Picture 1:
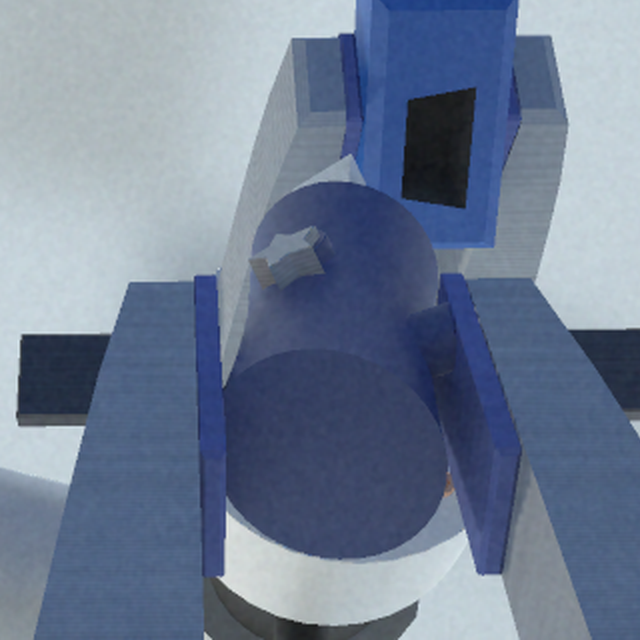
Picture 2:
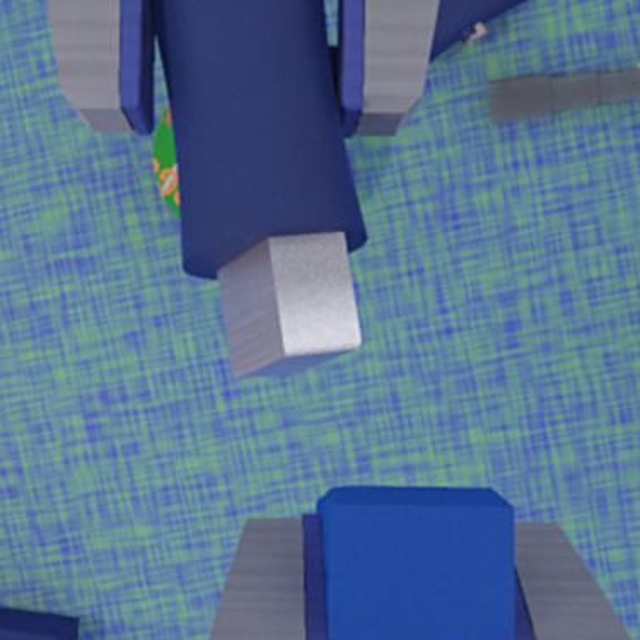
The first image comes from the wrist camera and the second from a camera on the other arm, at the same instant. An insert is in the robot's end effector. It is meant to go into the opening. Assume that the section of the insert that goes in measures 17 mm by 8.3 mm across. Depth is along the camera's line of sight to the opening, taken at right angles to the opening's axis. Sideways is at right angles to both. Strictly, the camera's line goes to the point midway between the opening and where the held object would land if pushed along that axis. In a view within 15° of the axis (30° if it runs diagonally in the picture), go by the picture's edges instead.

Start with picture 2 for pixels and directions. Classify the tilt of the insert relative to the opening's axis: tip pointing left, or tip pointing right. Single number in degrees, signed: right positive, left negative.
9

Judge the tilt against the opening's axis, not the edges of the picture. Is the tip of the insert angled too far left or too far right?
Too far right

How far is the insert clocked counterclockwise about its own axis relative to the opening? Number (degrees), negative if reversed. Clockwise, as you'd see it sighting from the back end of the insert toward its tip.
26

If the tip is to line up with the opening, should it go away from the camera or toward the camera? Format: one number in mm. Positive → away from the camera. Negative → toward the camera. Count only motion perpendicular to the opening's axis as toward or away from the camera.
4.5

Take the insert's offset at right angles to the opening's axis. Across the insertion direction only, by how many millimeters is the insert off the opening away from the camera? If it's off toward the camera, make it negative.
-4.5 mm
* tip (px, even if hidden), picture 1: (347, 222)
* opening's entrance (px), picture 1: (437, 149)
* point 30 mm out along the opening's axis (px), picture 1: (488, 262)
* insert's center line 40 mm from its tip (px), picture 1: (331, 406)
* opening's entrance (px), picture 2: (404, 487)
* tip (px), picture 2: (291, 365)
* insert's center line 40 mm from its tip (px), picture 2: (239, 22)
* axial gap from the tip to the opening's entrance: 13.3 mm
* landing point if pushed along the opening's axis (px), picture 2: (289, 485)
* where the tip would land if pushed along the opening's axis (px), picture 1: (335, 176)
